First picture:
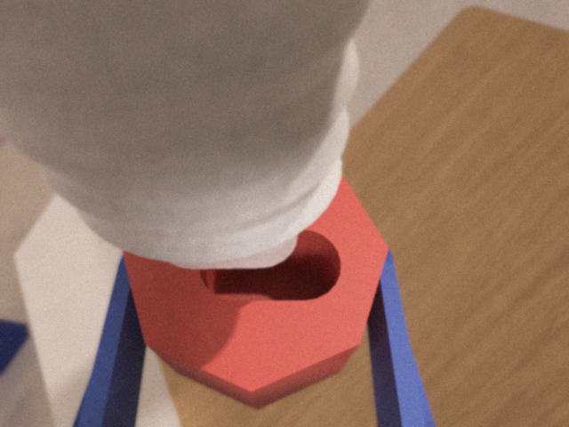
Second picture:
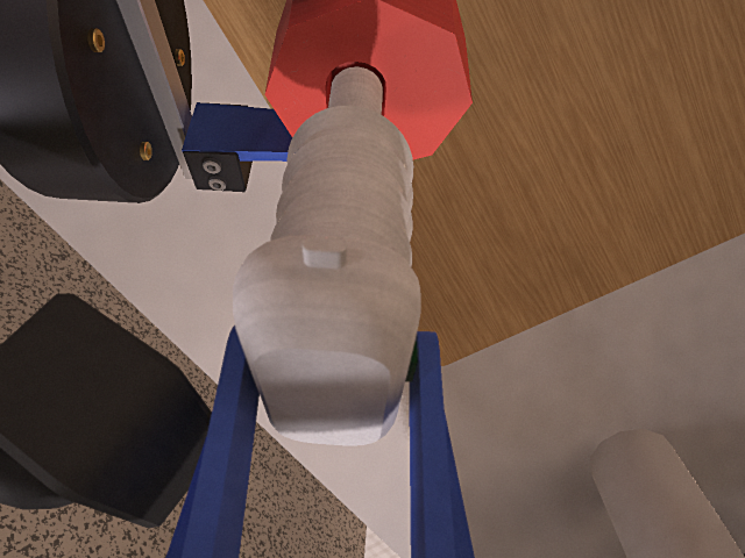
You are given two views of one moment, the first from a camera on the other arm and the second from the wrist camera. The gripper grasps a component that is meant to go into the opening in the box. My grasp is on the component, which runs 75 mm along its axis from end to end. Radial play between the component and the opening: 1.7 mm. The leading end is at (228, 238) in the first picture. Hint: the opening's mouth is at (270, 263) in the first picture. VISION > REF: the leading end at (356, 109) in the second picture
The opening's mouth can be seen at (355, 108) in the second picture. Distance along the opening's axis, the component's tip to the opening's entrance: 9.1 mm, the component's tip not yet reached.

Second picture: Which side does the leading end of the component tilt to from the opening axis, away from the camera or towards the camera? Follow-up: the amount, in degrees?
2.5 degrees away
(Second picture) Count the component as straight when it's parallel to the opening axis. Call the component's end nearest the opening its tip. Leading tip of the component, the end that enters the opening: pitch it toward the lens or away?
Toward the lens
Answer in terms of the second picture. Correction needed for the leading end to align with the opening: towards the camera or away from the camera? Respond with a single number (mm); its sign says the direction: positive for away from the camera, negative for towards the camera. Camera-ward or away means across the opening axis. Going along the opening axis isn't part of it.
7
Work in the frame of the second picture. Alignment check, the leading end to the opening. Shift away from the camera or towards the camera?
Away
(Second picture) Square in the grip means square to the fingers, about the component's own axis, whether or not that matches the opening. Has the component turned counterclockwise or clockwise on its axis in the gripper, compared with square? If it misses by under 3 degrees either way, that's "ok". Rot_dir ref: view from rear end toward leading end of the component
ok
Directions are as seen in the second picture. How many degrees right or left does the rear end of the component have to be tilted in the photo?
2.0° right.
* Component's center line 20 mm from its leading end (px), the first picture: (207, 171)
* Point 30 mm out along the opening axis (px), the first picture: (267, 166)
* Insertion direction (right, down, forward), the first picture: [0.00, 0.52, 0.86]
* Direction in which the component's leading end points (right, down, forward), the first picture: [0.04, 0.49, 0.87]
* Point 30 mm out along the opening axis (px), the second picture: (350, 196)
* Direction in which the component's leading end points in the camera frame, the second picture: [0.07, -0.84, 0.54]
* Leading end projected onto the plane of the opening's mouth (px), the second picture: (358, 85)
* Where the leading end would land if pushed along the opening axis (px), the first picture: (233, 260)
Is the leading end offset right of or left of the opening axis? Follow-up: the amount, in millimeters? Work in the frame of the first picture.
7 mm left
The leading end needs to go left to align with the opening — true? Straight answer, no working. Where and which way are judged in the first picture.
No
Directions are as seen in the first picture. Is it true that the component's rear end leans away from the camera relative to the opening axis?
No
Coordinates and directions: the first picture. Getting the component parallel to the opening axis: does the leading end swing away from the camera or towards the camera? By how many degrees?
1.6 degrees towards
